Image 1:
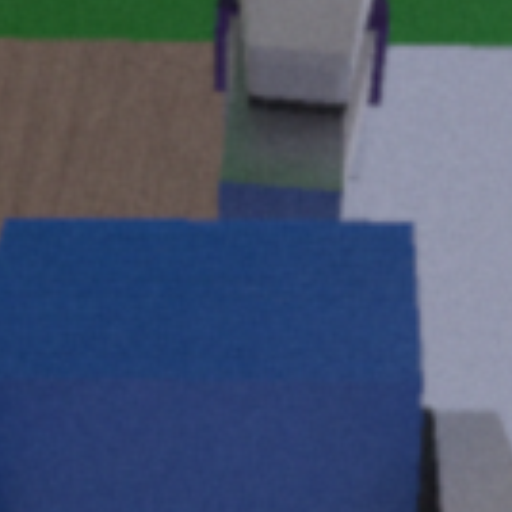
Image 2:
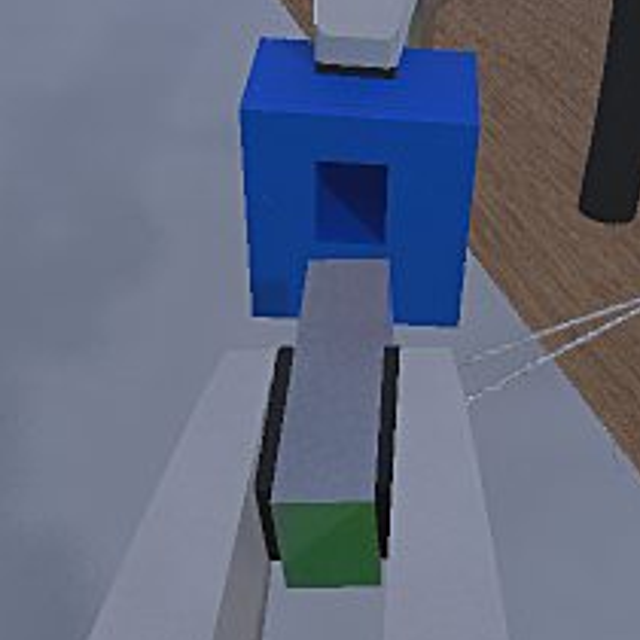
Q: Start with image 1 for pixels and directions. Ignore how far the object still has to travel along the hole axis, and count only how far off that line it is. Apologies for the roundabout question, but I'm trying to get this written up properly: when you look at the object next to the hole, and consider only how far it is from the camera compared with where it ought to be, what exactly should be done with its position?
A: Move it farther from the camera
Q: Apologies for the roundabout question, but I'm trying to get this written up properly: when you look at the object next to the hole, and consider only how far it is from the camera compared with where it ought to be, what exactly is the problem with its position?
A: It's too close to the camera
